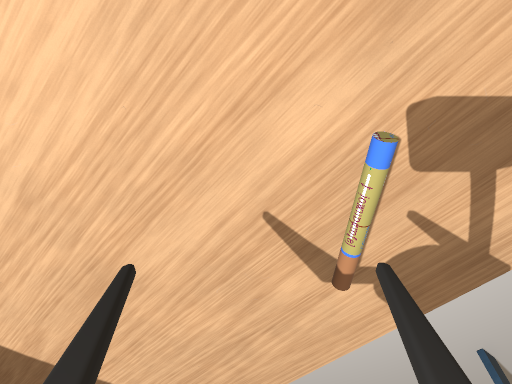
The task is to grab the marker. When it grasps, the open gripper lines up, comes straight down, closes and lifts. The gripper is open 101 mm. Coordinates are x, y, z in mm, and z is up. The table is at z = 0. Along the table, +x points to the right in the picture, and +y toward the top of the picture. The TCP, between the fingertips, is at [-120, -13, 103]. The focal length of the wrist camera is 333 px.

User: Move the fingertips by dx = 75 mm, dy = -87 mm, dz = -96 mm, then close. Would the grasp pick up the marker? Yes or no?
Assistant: Yes

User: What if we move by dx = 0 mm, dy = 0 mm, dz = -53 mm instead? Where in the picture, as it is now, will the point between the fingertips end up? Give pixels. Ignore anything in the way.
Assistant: [255, 194]

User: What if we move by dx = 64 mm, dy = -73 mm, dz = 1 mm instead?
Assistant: [374, 360]
